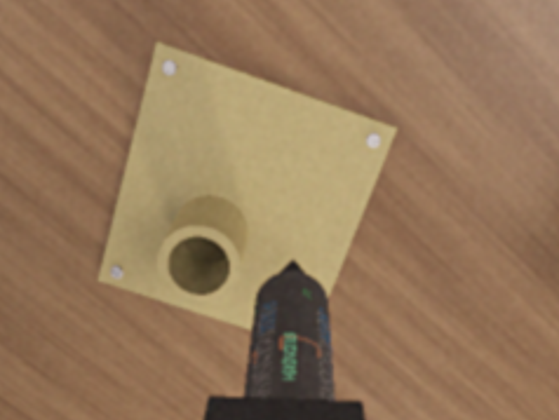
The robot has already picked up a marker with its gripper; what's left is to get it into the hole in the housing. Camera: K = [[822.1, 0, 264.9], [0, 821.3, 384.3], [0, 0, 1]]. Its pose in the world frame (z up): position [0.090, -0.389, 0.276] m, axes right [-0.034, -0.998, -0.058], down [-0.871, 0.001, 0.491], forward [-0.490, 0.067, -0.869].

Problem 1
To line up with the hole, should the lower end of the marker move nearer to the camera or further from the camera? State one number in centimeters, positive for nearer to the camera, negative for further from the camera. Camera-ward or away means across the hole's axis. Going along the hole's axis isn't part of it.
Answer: -1.73
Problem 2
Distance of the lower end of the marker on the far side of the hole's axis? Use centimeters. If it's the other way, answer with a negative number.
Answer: -1.73
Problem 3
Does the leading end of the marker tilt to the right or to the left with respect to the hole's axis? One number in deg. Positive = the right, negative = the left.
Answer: -1
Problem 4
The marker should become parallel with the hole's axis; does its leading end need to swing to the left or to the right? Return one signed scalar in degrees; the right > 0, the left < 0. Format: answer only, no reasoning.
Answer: 1
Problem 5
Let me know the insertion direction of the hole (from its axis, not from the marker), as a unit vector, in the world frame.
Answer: [0.00, 0.00, -1.00]
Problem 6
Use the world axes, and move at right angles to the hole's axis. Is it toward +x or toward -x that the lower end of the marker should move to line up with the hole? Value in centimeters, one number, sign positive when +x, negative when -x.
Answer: -1.03
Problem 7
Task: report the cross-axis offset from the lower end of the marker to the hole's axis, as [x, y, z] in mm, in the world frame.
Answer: [-10.3, 28.8, 0.0]
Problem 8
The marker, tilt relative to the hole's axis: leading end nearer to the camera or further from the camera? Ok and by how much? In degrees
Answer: 0°
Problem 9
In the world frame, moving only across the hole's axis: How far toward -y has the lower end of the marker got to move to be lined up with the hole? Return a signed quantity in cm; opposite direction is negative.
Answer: -2.88
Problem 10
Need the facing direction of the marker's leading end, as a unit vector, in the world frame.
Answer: [0.01, 0.02, -1.00]
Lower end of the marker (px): (292, 262)
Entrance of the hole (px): (199, 266)
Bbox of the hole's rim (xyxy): [167, 236, 230, 295]
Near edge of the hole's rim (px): (204, 236)
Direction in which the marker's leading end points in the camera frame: [0.04, -0.50, 0.87]
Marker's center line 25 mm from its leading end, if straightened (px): (289, 300)
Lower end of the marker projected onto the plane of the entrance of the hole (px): (295, 231)
